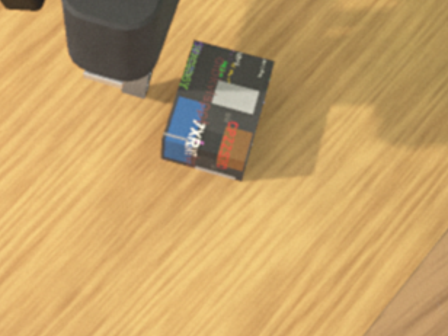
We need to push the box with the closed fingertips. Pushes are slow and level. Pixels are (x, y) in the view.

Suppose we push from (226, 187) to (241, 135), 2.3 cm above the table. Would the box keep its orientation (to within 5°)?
No
